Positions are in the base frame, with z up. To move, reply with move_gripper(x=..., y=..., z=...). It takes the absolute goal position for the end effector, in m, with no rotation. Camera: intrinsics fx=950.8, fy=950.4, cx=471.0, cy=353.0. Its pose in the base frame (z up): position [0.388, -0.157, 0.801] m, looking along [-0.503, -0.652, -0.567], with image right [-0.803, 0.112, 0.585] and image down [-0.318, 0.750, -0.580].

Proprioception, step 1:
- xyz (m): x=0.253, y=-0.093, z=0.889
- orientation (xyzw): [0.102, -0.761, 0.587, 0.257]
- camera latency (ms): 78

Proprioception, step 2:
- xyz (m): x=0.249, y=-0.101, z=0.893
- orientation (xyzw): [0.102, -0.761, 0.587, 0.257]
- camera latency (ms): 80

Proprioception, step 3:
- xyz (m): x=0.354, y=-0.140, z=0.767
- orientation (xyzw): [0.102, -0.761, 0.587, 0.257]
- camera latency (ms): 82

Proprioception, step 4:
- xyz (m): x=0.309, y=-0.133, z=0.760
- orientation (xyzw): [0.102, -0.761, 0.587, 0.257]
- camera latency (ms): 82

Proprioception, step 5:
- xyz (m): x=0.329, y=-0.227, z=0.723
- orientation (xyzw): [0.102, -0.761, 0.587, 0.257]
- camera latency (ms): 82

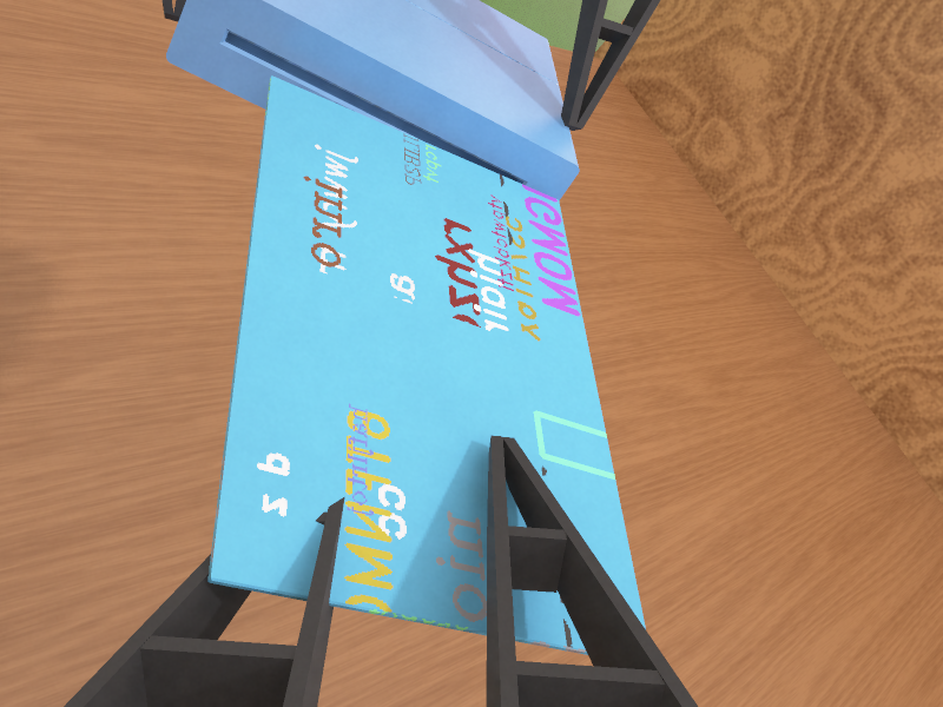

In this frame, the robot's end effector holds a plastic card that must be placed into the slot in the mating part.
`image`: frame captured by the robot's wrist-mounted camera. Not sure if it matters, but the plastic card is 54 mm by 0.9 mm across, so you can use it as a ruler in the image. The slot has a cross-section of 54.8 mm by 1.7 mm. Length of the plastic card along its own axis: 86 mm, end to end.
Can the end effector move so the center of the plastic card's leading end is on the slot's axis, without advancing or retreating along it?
move_gripper(x=0.336, y=-0.228, z=0.722)
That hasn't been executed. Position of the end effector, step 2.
x=0.249, y=-0.101, z=0.893
